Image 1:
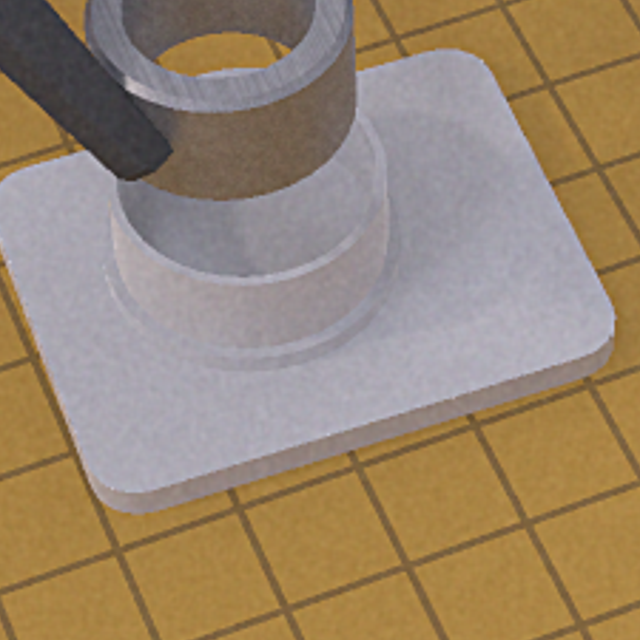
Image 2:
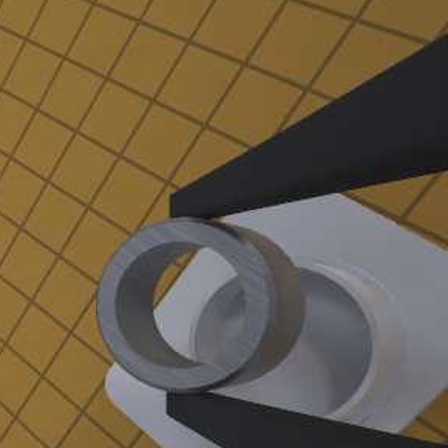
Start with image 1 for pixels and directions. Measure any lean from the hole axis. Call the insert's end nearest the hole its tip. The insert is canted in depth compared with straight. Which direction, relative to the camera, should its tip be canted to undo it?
Away from the camera

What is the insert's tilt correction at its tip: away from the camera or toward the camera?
The tip needs 2° away from the camera.

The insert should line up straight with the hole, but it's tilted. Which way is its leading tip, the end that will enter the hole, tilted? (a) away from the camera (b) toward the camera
b

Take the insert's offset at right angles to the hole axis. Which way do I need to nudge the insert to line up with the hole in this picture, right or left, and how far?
Right, 2 mm

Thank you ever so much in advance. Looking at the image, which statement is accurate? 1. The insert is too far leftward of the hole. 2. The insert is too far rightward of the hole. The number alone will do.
1

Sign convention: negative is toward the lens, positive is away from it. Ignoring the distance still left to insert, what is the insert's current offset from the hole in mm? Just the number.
-10
